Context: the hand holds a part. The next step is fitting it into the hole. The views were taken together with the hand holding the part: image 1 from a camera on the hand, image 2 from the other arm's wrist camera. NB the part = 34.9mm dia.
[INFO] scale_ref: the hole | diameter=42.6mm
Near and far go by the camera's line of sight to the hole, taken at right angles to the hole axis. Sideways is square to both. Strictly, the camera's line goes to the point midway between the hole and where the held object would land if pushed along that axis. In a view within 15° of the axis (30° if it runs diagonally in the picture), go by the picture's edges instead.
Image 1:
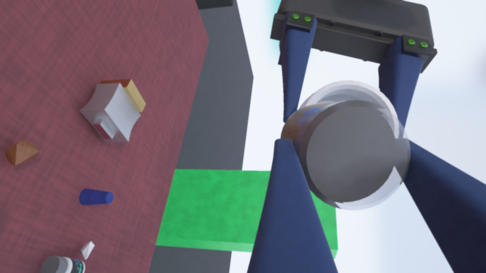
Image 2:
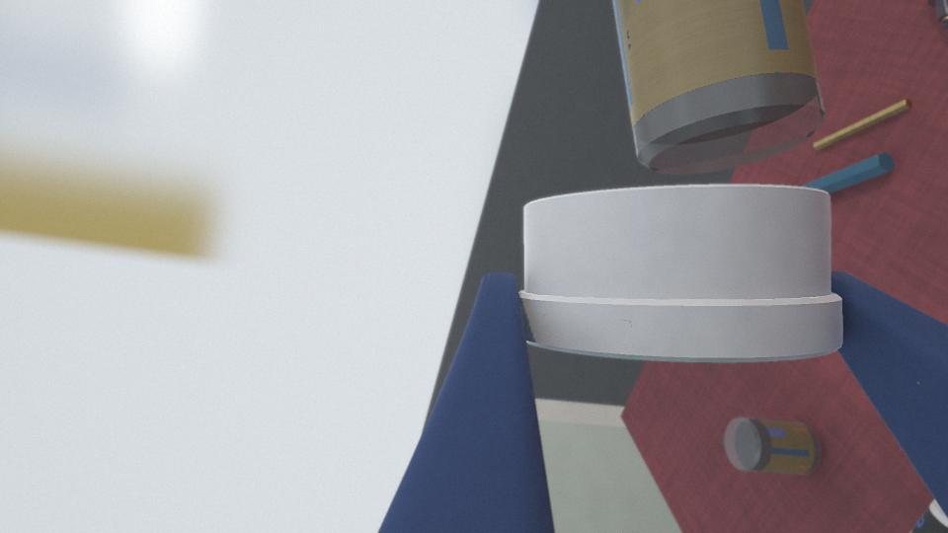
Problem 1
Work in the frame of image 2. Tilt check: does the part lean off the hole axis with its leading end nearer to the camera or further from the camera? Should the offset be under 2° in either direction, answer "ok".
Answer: nearer
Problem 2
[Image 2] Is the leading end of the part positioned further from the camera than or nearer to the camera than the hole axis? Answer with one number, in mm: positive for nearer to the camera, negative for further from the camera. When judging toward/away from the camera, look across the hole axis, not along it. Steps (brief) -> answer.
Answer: Image 2: leading end at (727, 150), hole at (664, 203)
Image 1: leading end at (315, 140), hole at (348, 128)
Let g be the gap along the axis, d the offset away from image 2's camera, and s the offset to the right in image 2
s ≈ 11.2 mm
In image 2 it looks 10.1 mm out along the axis: 1.0 g - 0.1 d + 0.01 s = 10.1
In image 1 it looks -16.1 mm out along the axis: 0.29 g - 0.8 d - 0.53 s = -16.1
Solving: g = 11.7 mm, d = 16.9 mm
Answer: -16.9
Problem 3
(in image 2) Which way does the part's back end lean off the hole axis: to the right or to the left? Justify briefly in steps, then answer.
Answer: Leading end at (727, 150)
30 mm back along its center line: (703, 13)
If it were straight, that would be at (726, 2)
The difference has a component of 23.3 px to the left
At about 5.34 px/mm, that's 23.3 / 5.34 = 4.4 mm
Its back end leans asin(4.4 / 30) = 8° that way, so its leading end points to the right
Answer: left
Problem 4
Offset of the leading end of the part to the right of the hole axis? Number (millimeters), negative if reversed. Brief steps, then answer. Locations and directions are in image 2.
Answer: Leading end at (727, 150), hole at (664, 203)
Gap along the axis ≈ 11.8 mm
Pushed straight in, it lands at (727, 209)
Its miss has a component of 62.9 px to the right
Scale that way ≈ 5.61 px/mm
Offset = 62.9 / 5.61 = 11.2 mm
Answer: 11.2
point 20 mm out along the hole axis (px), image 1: (361, 123)
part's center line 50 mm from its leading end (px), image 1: (354, 155)
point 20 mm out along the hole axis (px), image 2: (664, 93)
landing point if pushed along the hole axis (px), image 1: (311, 141)
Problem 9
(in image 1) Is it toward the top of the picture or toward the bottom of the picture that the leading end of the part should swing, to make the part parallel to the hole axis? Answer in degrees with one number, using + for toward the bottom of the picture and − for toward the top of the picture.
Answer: 9
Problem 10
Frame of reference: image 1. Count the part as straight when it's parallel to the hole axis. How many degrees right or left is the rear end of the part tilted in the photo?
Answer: 4° right.
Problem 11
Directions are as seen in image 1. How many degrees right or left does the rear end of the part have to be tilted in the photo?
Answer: 4° left.
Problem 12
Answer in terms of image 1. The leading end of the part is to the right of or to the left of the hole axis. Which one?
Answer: left
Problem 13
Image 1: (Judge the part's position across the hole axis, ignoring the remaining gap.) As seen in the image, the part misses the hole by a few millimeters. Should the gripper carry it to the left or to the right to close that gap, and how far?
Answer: To the right, 19.2 mm
